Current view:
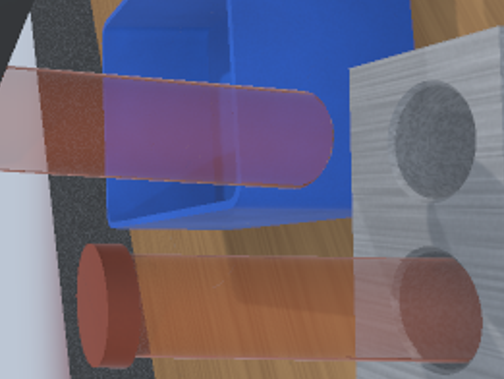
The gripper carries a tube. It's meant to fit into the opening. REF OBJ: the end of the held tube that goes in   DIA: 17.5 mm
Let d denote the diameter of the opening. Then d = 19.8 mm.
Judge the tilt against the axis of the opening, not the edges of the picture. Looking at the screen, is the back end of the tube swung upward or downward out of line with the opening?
upward

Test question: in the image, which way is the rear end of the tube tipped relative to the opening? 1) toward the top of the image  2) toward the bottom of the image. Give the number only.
1

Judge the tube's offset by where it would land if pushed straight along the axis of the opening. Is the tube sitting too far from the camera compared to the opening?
Yes

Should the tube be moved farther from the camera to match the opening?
No

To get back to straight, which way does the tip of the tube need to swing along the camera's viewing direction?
Toward the camera

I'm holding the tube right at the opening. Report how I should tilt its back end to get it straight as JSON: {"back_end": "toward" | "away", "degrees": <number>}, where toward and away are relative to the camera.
{"back_end": "away", "degrees": 10.5}

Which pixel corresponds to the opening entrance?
(427, 142)

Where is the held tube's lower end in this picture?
(300, 140)

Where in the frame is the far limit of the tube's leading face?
(270, 139)

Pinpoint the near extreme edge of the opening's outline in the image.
(471, 142)

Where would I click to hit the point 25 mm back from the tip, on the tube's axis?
(171, 130)

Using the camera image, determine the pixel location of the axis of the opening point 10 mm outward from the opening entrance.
(370, 141)

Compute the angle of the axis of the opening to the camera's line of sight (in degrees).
54.6

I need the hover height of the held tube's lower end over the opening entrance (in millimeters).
20.7

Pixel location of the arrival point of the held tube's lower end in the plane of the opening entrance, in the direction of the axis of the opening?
(416, 141)
